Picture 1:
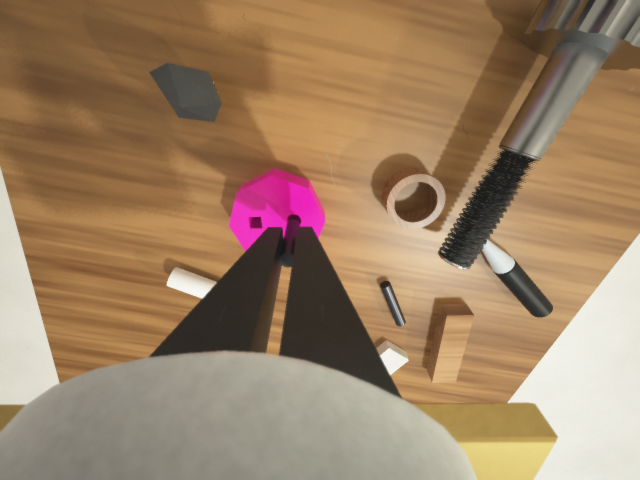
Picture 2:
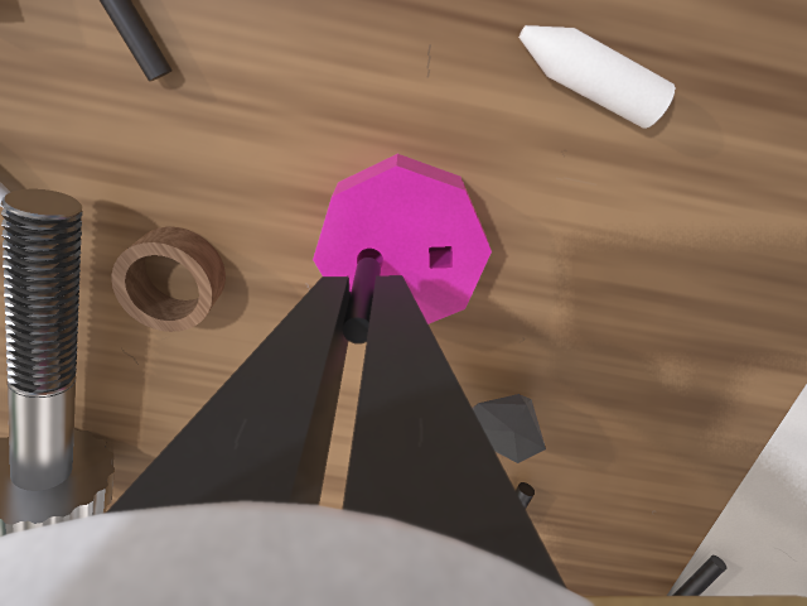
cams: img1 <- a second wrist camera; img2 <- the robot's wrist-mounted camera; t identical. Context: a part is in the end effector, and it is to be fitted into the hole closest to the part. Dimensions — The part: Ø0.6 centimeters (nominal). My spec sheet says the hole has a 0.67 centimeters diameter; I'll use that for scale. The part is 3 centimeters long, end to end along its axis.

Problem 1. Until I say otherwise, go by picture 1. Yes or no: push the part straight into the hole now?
Yes. It's lined up and straight, so slide it straight in.
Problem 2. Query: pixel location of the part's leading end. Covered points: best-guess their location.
(293, 225)
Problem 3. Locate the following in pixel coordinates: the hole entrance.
(293, 221)
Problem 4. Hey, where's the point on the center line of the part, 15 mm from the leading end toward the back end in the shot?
(290, 241)
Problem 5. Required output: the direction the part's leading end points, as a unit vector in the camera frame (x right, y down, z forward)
[0.01, -0.46, 0.89]
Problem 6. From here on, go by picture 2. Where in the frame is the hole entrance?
(370, 260)
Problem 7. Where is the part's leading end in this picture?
(368, 268)
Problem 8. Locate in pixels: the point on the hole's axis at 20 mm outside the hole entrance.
(364, 296)
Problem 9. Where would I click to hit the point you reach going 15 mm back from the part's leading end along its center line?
(363, 296)
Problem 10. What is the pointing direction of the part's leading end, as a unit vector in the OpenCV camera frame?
[0.01, -0.46, 0.89]
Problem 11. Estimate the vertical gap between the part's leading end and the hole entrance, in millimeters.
5.1 mm
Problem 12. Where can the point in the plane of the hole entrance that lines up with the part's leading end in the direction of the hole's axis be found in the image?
(370, 260)
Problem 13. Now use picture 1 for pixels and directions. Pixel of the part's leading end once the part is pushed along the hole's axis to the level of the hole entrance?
(293, 221)
